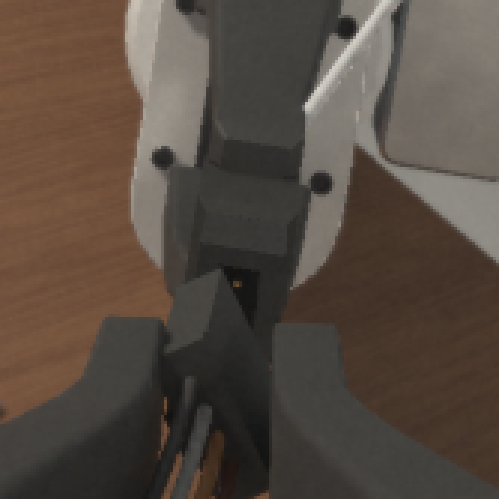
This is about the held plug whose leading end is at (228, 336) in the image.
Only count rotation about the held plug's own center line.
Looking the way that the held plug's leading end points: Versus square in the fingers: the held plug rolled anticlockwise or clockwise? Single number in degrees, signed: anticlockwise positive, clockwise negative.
27
